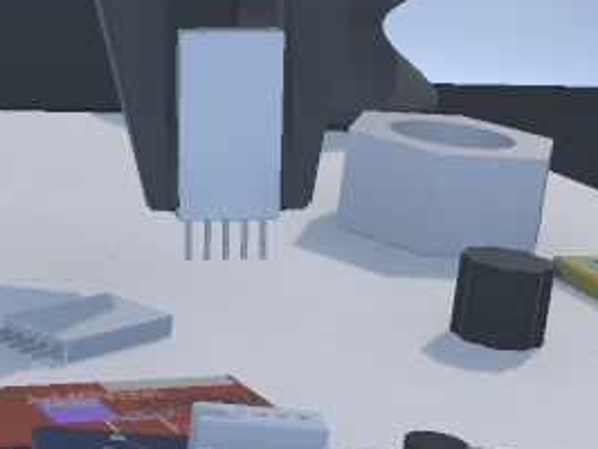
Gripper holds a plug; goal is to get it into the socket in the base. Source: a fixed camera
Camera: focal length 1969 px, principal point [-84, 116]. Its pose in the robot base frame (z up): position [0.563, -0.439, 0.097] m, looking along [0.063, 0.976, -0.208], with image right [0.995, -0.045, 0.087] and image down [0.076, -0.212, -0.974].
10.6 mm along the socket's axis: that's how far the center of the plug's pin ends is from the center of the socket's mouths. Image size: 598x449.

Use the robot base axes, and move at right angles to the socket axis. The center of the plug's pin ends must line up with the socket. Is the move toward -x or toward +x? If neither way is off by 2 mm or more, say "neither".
neither

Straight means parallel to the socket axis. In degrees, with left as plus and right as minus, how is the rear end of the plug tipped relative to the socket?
+6°

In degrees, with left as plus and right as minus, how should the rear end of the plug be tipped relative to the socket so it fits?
-6°

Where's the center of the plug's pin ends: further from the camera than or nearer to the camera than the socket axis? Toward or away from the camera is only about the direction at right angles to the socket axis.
further

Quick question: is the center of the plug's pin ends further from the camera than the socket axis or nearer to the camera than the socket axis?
further

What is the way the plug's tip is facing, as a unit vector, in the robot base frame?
[0.10, -0.01, -1.00]

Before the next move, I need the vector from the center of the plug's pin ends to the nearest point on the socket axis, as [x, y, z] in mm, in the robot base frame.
[-0.6, -31.2, 0.0]

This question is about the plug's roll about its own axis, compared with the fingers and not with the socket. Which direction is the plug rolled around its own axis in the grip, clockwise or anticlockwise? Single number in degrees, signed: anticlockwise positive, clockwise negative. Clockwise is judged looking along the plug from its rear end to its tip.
+2

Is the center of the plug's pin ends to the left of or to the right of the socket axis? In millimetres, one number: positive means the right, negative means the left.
-6.9

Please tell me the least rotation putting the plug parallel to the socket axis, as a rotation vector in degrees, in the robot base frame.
[1, 6, 0]
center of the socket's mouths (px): [260, 413]
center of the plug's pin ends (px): [225, 259]
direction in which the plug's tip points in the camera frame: [0.01, 0.98, 0.20]
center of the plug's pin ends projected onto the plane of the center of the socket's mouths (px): [216, 332]
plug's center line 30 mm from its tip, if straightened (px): [252, 44]
